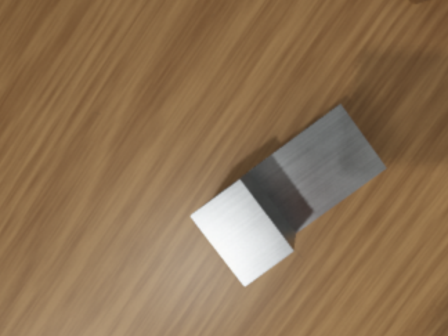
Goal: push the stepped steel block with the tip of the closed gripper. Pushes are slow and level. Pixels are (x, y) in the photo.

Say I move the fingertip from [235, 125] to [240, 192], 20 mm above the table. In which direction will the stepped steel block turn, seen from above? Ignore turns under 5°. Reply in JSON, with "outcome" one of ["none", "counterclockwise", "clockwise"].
{"outcome": "counterclockwise"}
